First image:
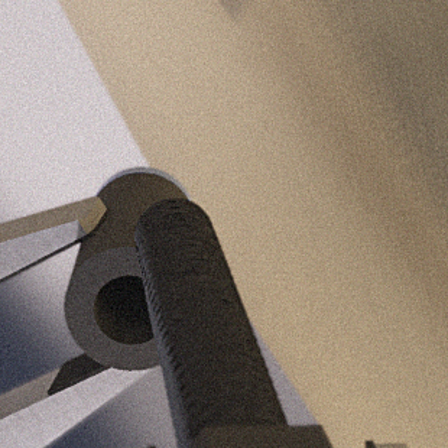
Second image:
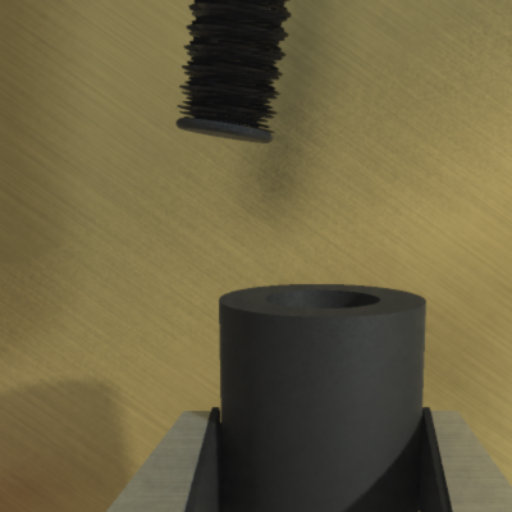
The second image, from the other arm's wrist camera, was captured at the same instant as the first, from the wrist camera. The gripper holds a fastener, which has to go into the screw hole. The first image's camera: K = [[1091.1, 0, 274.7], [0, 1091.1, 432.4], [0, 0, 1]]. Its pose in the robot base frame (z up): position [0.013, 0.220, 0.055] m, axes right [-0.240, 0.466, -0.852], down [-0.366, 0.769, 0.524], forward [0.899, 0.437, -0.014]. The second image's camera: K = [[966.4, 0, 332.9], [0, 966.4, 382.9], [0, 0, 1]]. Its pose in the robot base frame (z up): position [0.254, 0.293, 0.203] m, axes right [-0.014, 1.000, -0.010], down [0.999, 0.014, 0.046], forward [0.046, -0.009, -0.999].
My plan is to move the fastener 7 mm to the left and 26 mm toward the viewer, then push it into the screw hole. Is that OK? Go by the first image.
No. That move goes the wrong way. Tilt the fastener's tail end 8 degrees to the left and 4 degrees toward the viewer, pivoting on its tip. Move the fastener 7 mm to the left and 26 mm away from the viewer. Then push it straight in.
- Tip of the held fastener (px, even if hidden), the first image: (173, 234)
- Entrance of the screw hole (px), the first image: (130, 310)
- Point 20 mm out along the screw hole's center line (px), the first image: (125, 346)
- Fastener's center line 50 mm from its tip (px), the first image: (210, 357)
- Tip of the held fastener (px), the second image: (224, 135)
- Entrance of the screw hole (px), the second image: (322, 298)
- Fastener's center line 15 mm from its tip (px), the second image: (236, 37)
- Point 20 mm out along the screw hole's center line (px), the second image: (324, 154)
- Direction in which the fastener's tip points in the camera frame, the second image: [-0.15, 0.97, 0.18]
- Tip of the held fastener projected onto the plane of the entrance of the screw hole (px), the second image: (226, 277)
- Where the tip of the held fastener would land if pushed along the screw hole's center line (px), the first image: (175, 202)
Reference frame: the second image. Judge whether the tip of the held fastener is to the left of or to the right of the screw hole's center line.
Left
